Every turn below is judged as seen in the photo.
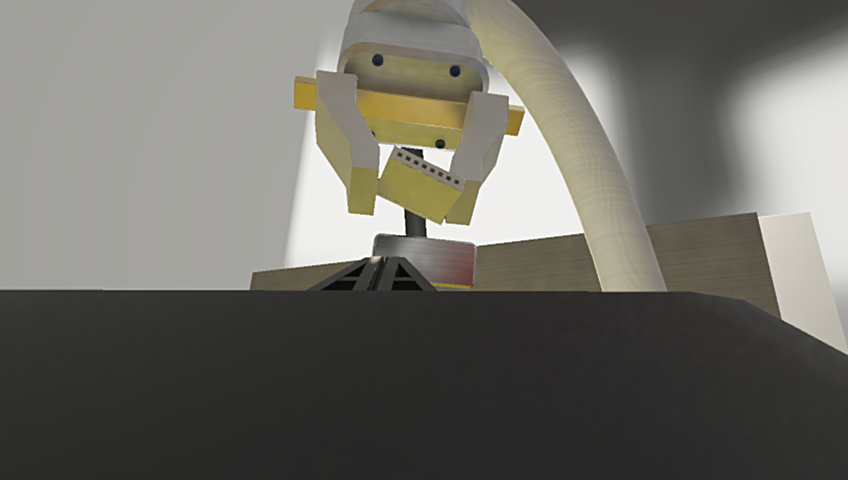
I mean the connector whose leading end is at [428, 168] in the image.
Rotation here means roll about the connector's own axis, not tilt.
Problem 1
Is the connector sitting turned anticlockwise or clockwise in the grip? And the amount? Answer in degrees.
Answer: clockwise, 18°

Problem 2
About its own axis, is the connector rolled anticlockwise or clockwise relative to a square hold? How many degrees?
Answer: clockwise, 18°
